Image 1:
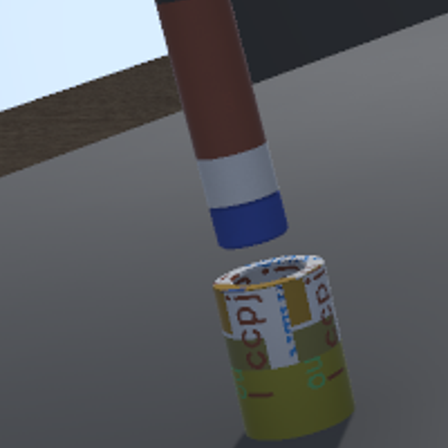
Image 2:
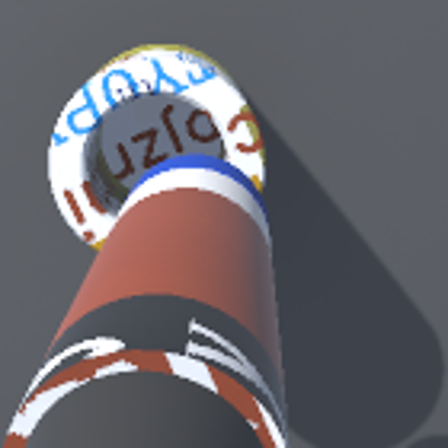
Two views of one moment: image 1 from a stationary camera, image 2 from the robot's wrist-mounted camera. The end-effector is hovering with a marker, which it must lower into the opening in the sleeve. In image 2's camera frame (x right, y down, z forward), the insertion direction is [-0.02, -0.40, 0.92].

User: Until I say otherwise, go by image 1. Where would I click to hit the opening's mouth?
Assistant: (268, 272)

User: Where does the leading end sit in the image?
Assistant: (254, 239)

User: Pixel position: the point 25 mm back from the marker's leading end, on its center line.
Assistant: (231, 149)

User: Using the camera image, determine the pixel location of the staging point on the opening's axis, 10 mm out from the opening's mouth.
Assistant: (260, 237)

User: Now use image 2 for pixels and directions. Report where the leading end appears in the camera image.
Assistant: (195, 223)

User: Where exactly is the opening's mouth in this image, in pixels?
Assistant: (157, 165)

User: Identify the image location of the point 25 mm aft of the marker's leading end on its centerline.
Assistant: (186, 271)

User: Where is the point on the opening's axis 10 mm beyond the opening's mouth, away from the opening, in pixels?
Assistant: (155, 177)

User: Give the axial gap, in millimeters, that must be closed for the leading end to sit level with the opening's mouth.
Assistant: 12 mm

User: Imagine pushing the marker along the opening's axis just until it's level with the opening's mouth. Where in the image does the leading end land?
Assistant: (194, 206)

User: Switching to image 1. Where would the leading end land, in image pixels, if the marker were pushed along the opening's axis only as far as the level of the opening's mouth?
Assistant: (263, 280)

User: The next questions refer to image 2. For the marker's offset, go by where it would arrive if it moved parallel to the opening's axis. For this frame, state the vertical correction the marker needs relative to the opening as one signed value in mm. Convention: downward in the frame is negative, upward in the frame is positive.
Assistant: +6 mm

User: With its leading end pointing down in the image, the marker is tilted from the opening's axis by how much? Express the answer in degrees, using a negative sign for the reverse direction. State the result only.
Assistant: 0

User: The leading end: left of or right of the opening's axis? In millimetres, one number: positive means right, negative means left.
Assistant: 5

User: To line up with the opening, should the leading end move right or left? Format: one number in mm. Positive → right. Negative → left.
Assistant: -5

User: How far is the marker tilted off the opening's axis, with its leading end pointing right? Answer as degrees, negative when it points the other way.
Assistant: 3

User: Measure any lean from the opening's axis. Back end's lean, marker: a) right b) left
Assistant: b
